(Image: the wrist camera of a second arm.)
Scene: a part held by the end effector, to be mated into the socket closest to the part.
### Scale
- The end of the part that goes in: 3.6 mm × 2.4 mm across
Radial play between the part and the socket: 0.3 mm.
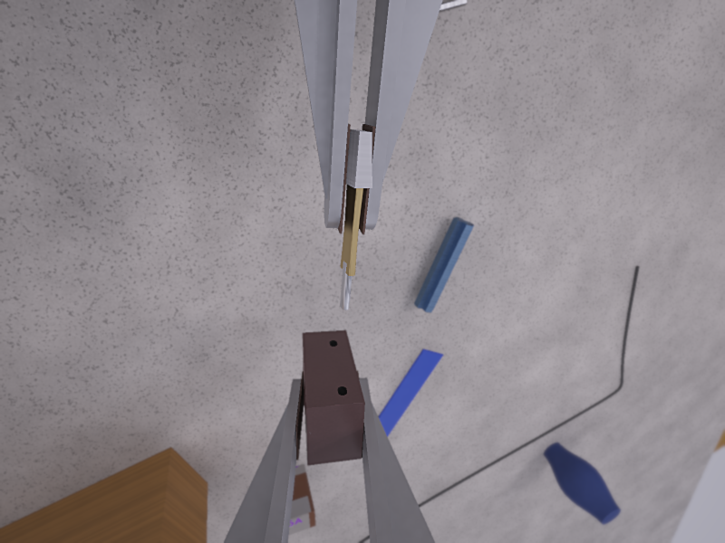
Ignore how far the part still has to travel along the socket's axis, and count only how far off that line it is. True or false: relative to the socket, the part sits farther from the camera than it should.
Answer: True
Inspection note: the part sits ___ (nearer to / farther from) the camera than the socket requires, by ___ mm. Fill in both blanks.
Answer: Farther from, 5.8 mm
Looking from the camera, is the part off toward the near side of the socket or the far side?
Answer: Far side
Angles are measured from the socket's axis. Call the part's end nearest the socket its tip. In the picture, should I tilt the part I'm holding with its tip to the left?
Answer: No
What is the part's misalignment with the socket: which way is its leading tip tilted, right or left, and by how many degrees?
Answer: Left, 3 degrees
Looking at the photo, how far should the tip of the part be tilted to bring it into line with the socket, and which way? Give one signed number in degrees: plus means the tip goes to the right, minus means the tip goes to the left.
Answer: 3°
